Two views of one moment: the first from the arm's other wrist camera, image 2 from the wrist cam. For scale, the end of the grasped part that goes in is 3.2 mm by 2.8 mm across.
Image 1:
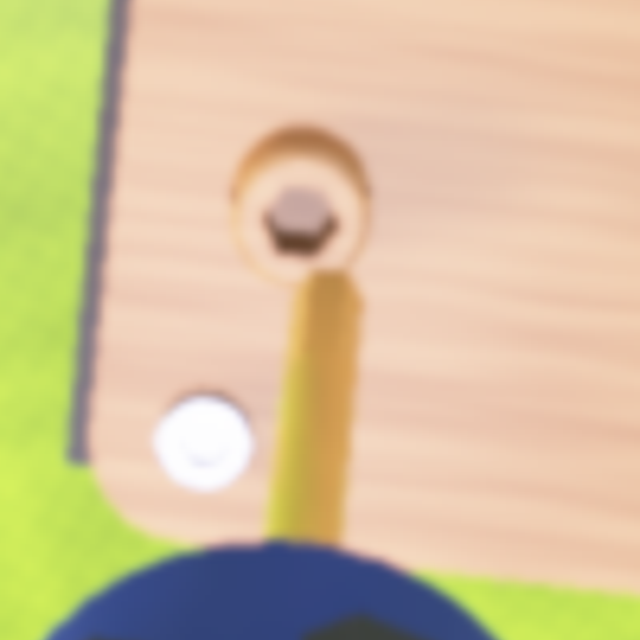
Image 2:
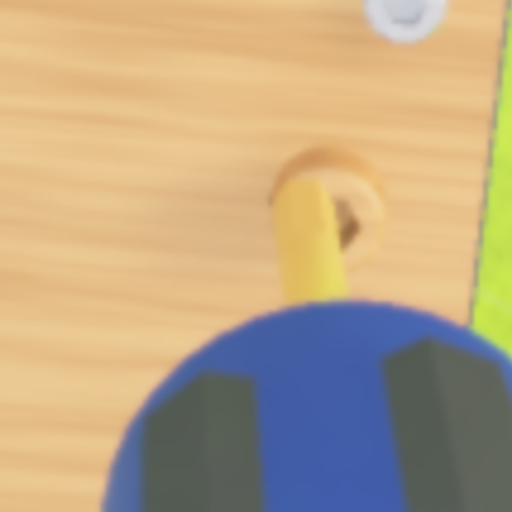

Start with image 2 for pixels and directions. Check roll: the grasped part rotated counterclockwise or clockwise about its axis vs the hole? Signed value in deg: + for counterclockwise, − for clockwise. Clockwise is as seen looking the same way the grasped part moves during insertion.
6

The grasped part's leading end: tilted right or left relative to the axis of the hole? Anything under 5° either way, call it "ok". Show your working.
Leading end at [303, 203]
30 mm back along its center line: [328, 393]
If it were straight, that would be at [298, 426]
The difference has a component of 29.1 px right
At about 21.35 px/mm, that's 29.1 / 21.35 = 1.4 mm
Its rear end leans asin(1.4 / 30) = 3° that way, so its leading end points left
=> ok

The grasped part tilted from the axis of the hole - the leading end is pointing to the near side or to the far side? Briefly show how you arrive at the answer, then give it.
Leading end at [303, 203]
30 mm back along its center line: [328, 393]
If it were straight, that would be at [298, 426]
The difference has a component of 32.8 px to the near side
At about 19.91 px/mm, that's 32.8 / 19.91 = 1.6 mm
Its rear end leans asin(1.6 / 30) = 3° that way, so its leading end points to the far side
=> far side

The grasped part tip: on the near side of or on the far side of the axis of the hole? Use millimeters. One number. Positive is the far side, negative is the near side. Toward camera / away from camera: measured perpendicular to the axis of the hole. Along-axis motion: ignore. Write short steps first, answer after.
Image 2: leading end at [303, 203], hole at [328, 225]
Image 1: leading end at [328, 296], hole at [300, 222]
Let g be the gap along the axis, d the offset away from image 2's camera, and s the offset to the right in image 2
s ≈ -1.4 mm
In image 2 it looks -1.2 mm out along the axis: 0.35 g + 0.94 d + 0.01 s = -1.2
In image 1 it looks 3.2 mm out along the axis: 0.3 g - 0.95 d - 0.05 s = 3.2
Solving: g = 3.0 mm, d = -2.4 mm
=> -2.4
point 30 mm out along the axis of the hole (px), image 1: [302, 465]
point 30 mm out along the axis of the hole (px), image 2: [327, 447]
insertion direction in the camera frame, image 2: [-0.02, -0.55, 0.84]
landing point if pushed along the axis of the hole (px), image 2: [303, 184]
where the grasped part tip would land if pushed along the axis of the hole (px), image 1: [328, 274]

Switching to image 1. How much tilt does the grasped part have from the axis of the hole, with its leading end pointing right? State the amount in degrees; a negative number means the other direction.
3
